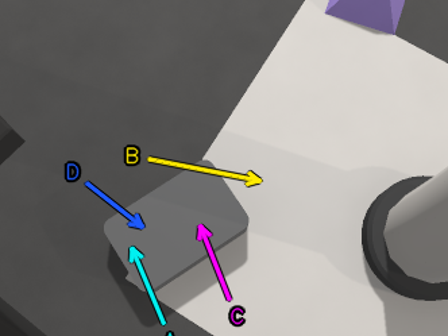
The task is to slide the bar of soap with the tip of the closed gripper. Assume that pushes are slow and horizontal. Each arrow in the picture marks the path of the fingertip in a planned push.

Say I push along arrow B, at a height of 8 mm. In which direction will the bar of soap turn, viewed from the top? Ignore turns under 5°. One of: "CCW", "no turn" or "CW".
CW
